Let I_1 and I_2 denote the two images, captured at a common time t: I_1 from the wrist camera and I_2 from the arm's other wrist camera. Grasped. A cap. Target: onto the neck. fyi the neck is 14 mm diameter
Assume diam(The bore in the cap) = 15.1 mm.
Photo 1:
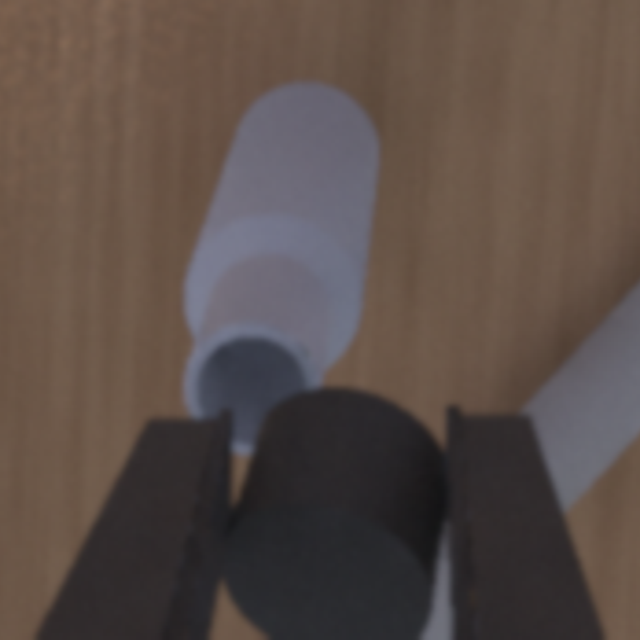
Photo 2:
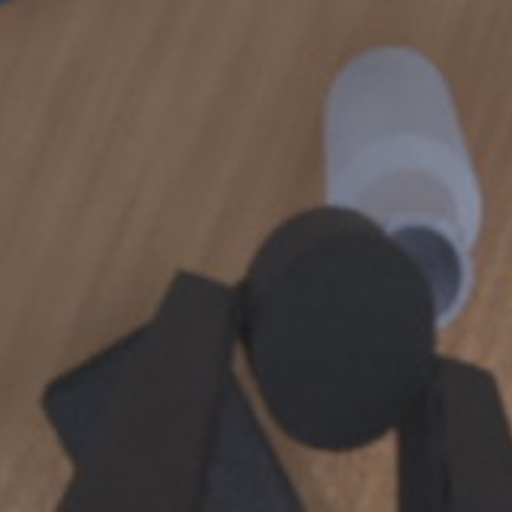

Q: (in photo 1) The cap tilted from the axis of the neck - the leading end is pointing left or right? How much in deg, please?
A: 5° right

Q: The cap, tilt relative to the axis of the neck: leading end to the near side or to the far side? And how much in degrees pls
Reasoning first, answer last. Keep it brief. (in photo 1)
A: If it were straight, the cap would be seen about 38° from end-on
It's seen about 54° from end-on
Its tail end leans 54 - 38 = 16° to the far side, so its leading end points to the near side
So: 16° to the near side

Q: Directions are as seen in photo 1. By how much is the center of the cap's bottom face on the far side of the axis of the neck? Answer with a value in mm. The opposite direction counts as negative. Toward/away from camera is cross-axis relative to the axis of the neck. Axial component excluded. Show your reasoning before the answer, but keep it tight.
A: Photo 1: leading end at [352, 461], neck at [251, 390]
Photo 2: leading end at [323, 302], neck at [414, 275]
Let g be the gap along the axis, d the offset away from photo 1's camera, and s the offset to the right in photo 1
s ≈ 10.9 mm
In photo 1 it looks 3.6 mm out along the axis: 0.59 g + 0.8 d - 0.05 s = 3.6
In photo 2 it looks 0.6 mm out along the axis: 0.47 g - 0.7 d - 0.53 s = 0.6
Solving: g = 10.1 mm, d = -2.3 mm
So: -2.3
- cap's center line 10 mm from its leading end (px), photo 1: [327, 573]
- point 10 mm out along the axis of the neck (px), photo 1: [234, 464]
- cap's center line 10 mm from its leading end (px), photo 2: [344, 336]
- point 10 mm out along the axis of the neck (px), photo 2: [422, 326]
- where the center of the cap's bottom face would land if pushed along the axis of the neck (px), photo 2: [322, 252]
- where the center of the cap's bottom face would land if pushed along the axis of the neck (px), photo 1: [360, 387]

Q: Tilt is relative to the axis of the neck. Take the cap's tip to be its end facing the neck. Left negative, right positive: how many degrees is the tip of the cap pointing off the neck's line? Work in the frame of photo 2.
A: -13°

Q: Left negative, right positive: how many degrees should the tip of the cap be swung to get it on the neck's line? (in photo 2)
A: 13°

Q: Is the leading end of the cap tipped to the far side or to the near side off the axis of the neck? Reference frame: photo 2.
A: far side

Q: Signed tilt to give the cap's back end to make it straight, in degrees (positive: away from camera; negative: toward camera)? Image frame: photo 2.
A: +10°
